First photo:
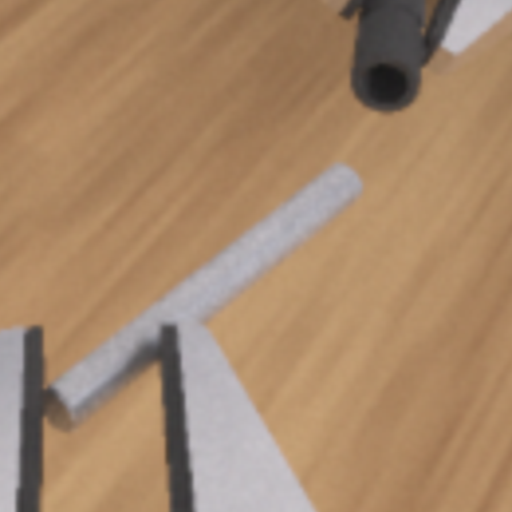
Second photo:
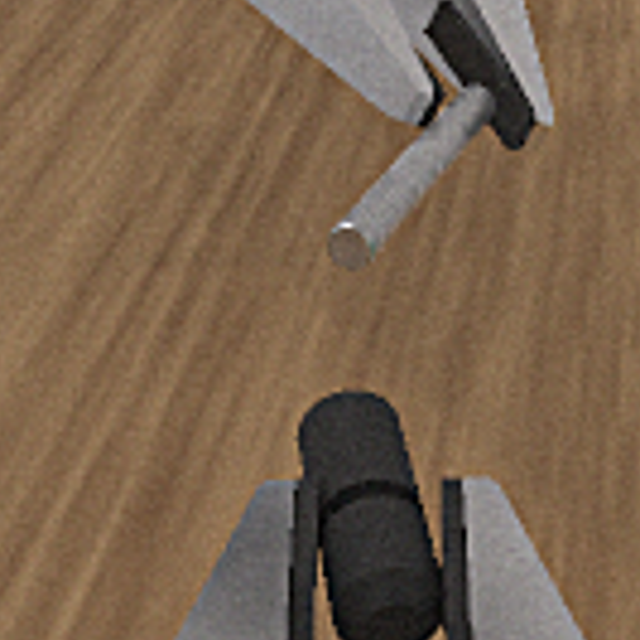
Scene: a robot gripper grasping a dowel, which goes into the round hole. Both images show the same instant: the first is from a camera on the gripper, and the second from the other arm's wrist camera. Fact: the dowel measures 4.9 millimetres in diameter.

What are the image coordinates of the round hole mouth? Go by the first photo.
(384, 84)
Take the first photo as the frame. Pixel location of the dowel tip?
(346, 181)
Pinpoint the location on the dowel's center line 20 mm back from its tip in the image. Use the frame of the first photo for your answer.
(242, 264)
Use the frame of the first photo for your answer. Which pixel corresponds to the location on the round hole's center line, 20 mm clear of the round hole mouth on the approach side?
(375, 173)
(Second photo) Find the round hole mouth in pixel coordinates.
(348, 429)
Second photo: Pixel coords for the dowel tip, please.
(349, 248)
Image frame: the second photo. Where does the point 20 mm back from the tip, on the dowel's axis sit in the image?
(406, 182)
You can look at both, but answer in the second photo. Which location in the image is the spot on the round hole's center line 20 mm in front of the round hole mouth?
(316, 295)
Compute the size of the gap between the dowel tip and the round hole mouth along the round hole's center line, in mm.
26
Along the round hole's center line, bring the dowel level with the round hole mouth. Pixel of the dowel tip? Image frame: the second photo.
(393, 416)
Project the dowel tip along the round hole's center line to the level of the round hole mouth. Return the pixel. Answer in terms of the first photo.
(361, 64)
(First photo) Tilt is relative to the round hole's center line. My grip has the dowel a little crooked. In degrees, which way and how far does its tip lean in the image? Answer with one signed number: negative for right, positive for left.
-30°
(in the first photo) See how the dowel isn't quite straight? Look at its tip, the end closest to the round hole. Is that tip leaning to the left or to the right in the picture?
Right
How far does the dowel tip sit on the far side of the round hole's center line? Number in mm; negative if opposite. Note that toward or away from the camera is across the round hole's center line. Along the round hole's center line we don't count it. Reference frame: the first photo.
-2
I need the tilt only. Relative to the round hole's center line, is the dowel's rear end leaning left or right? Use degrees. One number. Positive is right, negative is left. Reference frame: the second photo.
23
